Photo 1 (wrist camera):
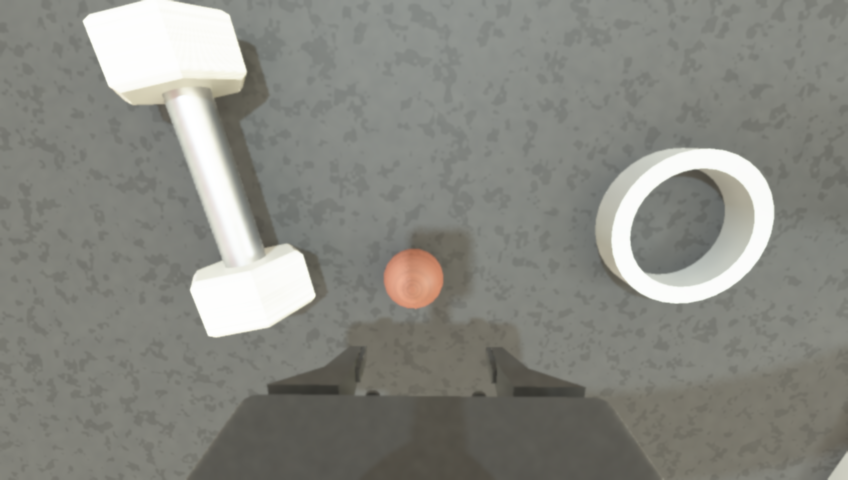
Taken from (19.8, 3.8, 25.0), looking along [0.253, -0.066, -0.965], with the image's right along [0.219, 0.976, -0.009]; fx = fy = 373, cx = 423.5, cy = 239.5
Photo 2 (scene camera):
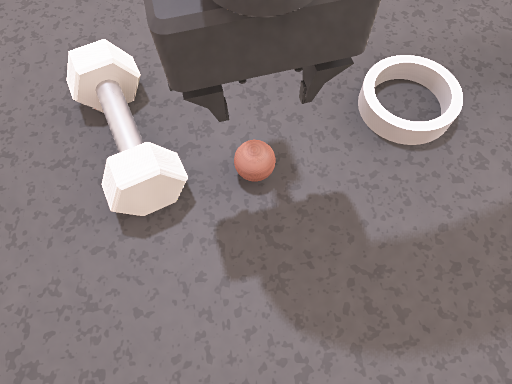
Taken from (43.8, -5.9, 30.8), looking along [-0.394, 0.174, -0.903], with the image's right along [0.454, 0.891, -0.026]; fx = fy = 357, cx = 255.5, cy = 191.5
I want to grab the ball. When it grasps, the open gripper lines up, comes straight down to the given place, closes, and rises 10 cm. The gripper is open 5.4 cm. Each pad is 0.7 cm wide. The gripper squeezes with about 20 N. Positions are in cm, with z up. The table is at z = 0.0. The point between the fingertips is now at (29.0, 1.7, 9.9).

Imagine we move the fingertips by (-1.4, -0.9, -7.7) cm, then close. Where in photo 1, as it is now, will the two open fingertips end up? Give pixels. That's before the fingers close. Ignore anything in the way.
(367, 270) and (450, 271)

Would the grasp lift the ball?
Yes

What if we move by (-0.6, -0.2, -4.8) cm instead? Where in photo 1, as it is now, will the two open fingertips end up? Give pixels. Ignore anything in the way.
(374, 297) and (467, 297)

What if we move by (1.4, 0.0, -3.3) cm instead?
(383, 341) and (480, 342)

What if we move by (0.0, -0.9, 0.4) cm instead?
(345, 361) and (466, 362)

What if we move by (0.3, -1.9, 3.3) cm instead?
(306, 416) and (449, 417)

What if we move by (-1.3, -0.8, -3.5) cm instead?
(356, 298) and (456, 299)

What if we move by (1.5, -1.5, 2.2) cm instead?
(334, 419) and (464, 421)

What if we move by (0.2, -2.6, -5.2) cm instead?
(340, 315) and (430, 316)
